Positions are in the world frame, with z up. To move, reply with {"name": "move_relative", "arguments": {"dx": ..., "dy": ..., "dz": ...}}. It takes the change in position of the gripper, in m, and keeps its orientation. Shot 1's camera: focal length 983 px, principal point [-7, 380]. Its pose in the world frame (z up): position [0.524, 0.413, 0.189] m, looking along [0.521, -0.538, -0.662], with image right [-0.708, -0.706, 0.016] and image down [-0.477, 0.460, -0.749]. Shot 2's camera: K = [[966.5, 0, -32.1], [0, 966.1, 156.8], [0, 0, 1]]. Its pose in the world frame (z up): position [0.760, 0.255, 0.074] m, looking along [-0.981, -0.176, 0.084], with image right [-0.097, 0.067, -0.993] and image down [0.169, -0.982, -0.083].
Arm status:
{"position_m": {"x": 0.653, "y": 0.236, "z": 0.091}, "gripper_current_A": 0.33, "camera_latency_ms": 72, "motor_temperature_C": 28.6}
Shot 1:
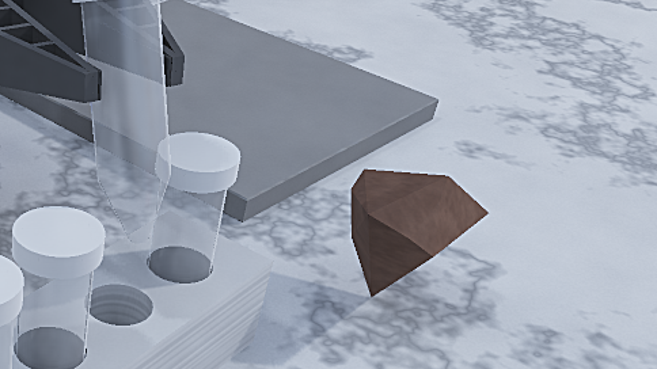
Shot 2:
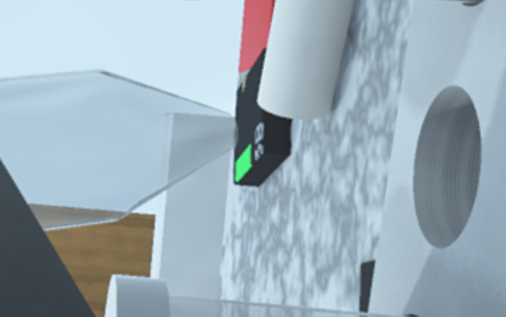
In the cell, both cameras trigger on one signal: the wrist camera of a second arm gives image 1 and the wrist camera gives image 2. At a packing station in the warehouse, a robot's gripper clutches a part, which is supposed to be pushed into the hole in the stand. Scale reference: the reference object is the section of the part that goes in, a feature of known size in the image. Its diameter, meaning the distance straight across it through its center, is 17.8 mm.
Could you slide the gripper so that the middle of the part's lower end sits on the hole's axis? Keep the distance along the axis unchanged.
{"name": "move_relative", "arguments": {"dx": 0.005, "dy": -0.001, "dz": 0.000}}
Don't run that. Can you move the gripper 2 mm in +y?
{"name": "move_relative", "arguments": {"dx": 0.000, "dy": 0.002, "dz": 0.000}}
